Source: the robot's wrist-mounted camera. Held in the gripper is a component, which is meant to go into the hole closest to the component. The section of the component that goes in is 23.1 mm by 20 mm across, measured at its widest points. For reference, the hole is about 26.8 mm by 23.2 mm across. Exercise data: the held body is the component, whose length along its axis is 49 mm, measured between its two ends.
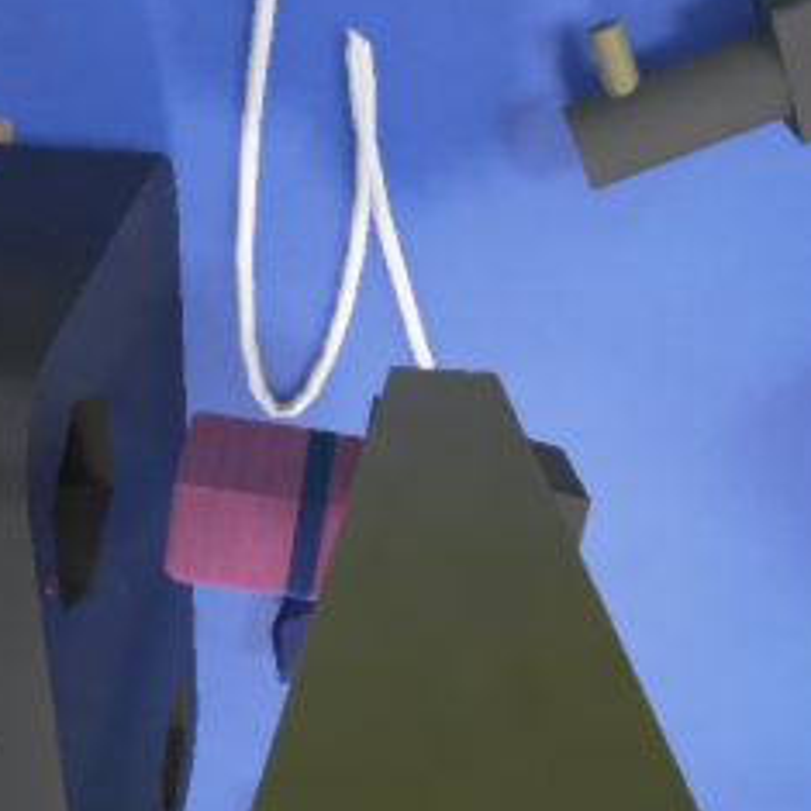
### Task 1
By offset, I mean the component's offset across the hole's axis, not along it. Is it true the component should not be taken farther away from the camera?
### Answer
Yes

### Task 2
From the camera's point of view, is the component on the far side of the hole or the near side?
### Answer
The far side

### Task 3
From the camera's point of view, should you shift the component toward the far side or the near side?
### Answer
The near side

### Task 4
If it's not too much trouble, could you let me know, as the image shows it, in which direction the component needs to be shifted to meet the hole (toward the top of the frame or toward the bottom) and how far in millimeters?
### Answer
Toward the bottom of the frame, 1 mm

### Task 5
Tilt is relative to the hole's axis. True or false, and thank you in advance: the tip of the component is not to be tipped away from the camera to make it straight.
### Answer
False

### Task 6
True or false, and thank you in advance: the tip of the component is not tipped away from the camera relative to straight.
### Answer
True

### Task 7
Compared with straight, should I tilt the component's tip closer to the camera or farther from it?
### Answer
Farther from the camera.

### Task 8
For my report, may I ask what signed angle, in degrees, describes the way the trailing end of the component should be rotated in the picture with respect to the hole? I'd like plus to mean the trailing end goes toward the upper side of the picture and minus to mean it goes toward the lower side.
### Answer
+5°

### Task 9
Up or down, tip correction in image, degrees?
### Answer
Down 5°

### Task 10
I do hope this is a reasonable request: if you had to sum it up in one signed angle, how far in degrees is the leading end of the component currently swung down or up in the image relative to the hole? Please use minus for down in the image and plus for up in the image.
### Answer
+5°
